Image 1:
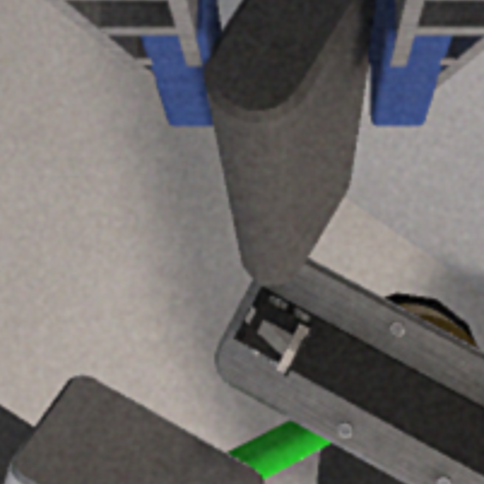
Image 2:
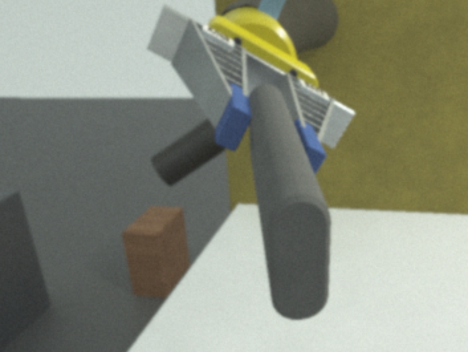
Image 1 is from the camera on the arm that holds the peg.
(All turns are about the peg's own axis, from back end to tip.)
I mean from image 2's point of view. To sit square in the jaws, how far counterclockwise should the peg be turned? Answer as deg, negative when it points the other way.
-30
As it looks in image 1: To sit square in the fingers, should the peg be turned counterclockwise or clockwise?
counterclockwise
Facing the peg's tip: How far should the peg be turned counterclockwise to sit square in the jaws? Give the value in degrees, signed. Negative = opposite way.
-30
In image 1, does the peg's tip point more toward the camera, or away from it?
away
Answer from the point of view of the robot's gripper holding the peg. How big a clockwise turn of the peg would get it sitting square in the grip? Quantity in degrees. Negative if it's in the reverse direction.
-30
